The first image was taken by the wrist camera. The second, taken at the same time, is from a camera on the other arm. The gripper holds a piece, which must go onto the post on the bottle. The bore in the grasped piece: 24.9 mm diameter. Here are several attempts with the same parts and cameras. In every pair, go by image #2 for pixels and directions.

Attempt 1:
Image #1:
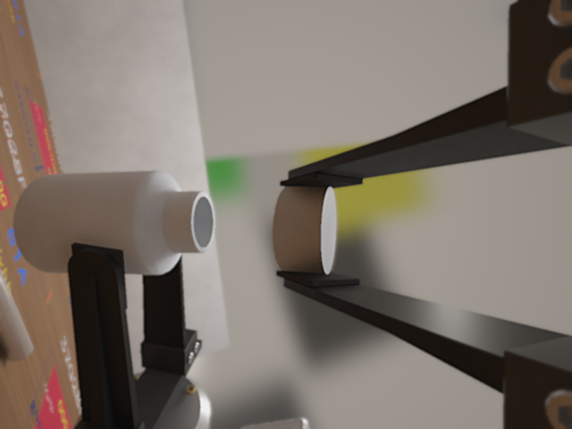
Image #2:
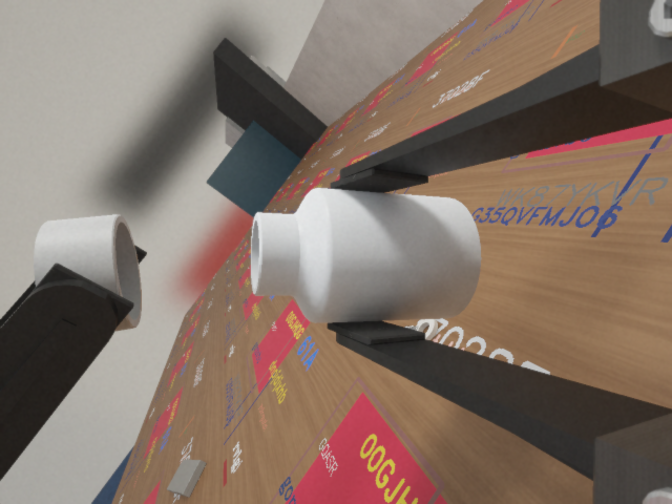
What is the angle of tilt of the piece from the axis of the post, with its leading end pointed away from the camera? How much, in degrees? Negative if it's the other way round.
-1.0
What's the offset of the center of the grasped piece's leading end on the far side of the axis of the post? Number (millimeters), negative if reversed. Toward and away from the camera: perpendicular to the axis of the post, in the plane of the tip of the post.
-0.7
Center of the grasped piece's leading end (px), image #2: [129, 271]
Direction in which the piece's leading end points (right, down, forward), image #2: [0.95, -0.13, 0.29]

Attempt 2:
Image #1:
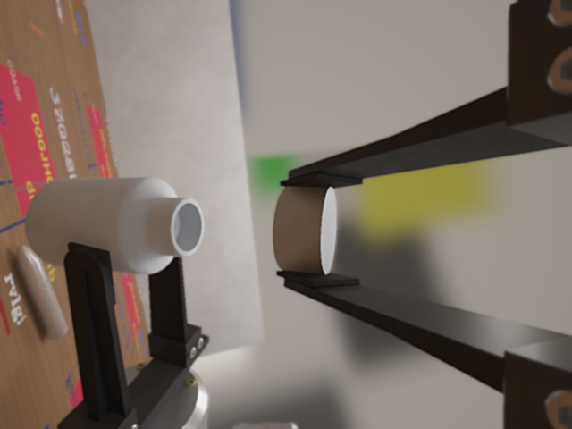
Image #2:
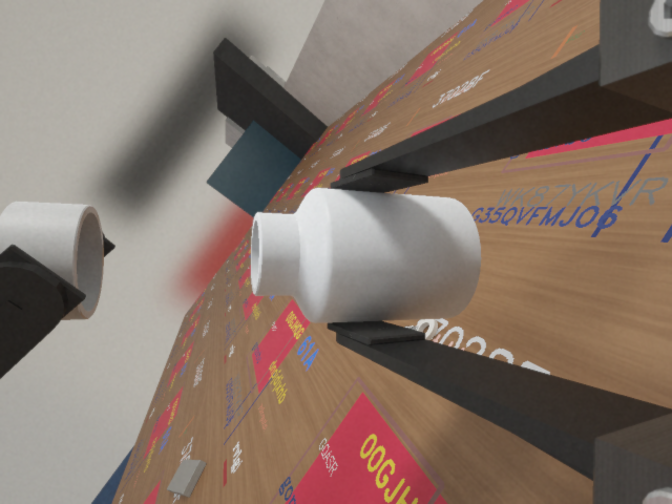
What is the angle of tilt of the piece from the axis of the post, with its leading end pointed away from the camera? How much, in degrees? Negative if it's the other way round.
1.0
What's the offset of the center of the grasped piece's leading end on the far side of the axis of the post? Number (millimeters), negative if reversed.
2.4
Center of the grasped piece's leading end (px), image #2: [91, 261]
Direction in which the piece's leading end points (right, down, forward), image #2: [0.95, 0.02, 0.33]

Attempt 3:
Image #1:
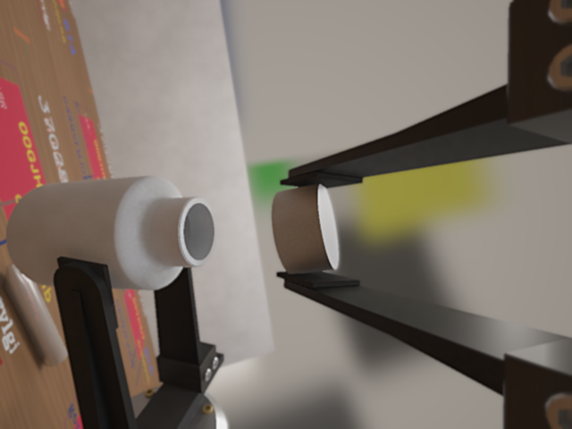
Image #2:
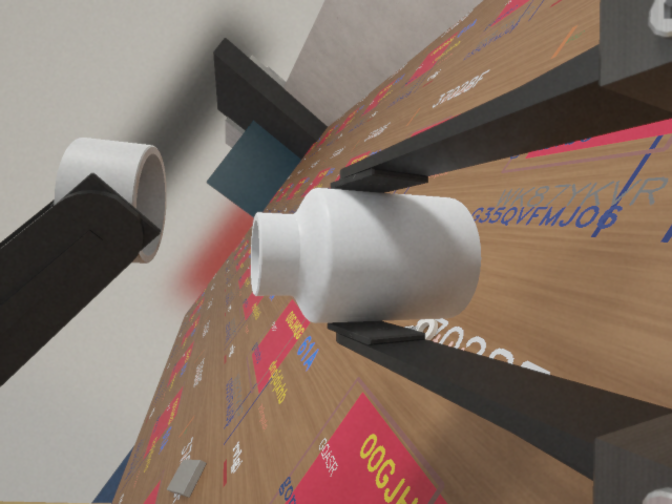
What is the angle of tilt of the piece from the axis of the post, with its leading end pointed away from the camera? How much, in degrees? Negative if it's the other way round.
-7.5
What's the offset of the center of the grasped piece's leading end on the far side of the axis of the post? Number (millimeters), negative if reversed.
-4.9
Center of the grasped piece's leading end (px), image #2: [152, 205]
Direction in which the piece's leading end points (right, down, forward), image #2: [0.98, 0.07, 0.18]

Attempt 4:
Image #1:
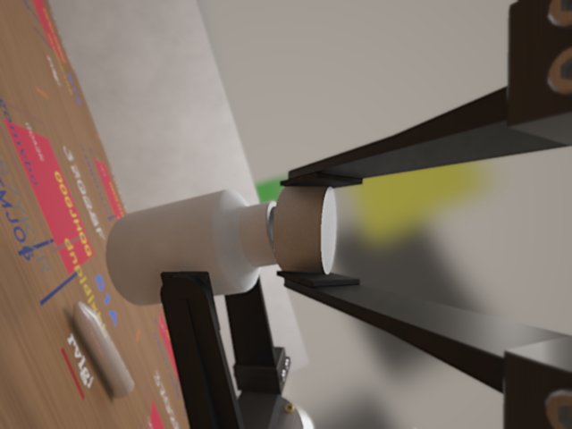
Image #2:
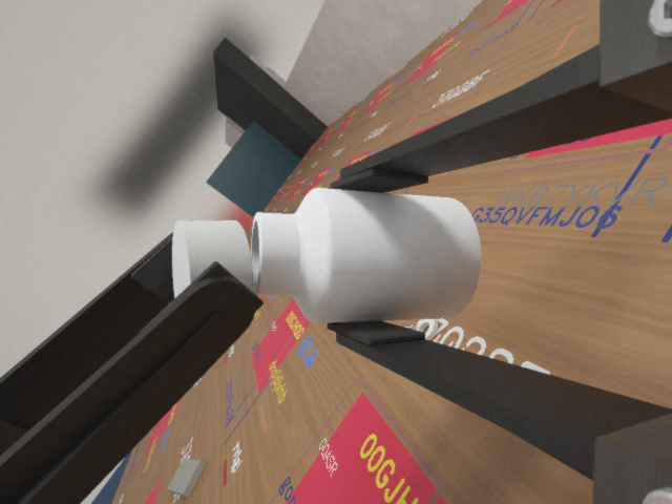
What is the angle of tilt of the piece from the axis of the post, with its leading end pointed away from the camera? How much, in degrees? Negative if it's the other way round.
11.9
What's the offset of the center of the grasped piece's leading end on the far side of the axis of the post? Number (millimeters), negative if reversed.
2.5
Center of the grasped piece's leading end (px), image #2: [237, 271]
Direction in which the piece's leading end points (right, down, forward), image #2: [0.87, -0.05, 0.50]

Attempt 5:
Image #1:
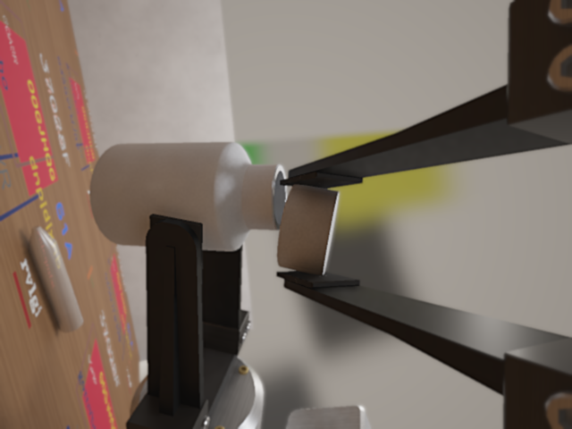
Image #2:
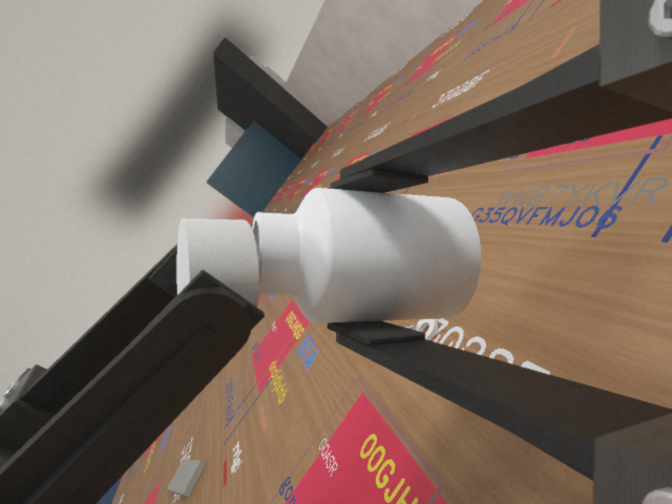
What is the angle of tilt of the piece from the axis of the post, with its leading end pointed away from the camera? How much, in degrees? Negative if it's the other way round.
8.7
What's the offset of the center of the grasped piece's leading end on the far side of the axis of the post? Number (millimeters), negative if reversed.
-7.8
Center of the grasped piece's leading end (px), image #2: [244, 276]
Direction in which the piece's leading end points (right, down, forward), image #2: [0.89, -0.01, 0.45]

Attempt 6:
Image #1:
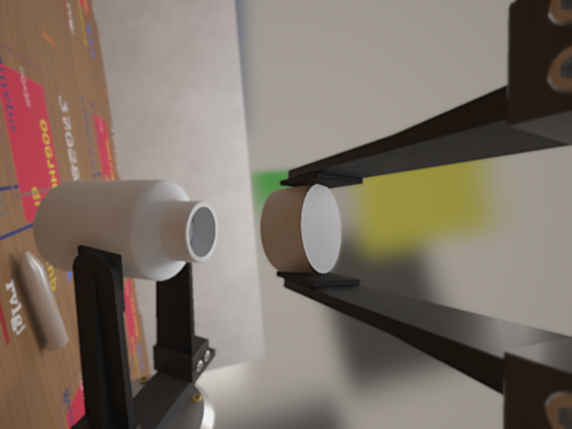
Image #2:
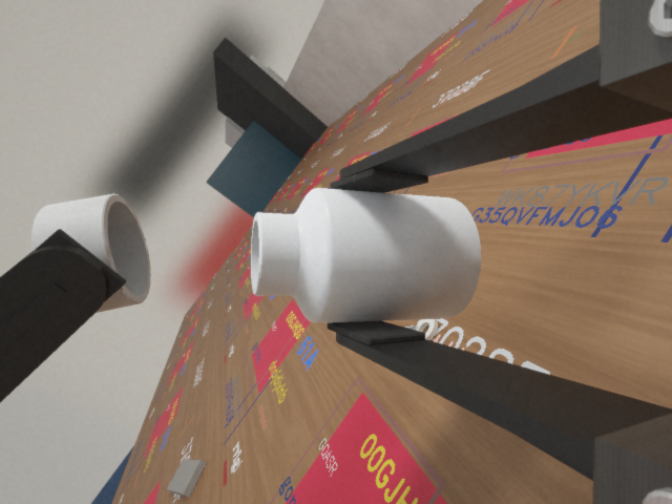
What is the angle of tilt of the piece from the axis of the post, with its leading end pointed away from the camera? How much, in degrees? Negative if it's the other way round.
-9.6
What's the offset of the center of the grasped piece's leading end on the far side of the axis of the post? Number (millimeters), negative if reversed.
1.7
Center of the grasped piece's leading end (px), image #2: [130, 248]
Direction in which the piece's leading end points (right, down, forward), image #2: [0.97, -0.20, 0.14]
